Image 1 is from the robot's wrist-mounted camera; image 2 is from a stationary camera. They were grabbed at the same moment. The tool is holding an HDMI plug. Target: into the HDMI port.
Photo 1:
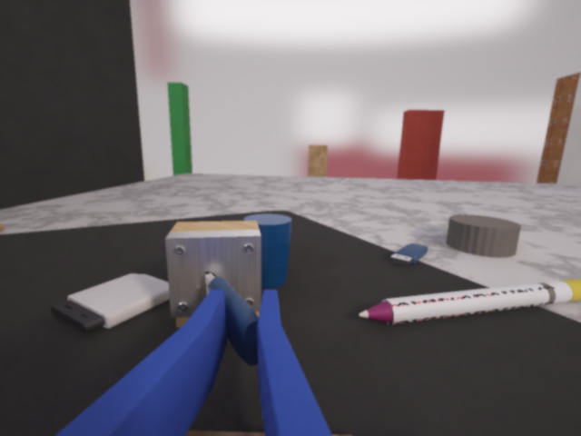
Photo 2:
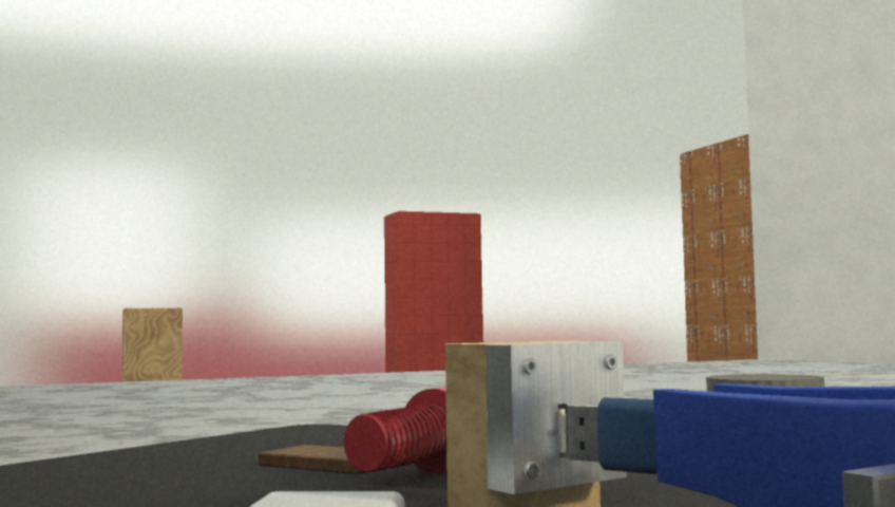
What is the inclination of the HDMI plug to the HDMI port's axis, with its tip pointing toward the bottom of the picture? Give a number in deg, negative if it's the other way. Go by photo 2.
3
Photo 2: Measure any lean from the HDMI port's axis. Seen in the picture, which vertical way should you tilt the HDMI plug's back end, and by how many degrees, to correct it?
Down, 3°
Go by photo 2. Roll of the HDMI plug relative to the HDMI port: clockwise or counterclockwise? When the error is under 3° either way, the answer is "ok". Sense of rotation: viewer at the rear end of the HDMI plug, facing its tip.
ok
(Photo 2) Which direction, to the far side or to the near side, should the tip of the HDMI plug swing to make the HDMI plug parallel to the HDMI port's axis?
Far side
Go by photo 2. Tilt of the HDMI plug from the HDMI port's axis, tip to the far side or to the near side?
Near side
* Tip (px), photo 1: [211, 288]
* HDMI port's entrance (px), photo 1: [211, 286]
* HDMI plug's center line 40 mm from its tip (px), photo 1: [248, 335]
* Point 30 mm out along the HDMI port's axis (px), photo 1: [204, 322]
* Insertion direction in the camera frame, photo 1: [-0.17, -0.22, 0.96]
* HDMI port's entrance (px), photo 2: [565, 431]
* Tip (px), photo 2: [570, 431]
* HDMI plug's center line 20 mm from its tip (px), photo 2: [643, 436]
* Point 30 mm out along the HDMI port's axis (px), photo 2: [652, 441]
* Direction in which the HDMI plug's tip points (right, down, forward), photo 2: [-0.84, 0.05, 0.54]
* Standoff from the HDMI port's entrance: 1.9 mm
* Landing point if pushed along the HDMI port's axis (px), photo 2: [565, 430]
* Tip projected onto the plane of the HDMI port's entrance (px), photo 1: [211, 286]
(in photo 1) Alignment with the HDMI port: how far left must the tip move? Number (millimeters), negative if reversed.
0.1
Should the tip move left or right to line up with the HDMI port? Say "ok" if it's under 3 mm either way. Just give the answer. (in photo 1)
ok
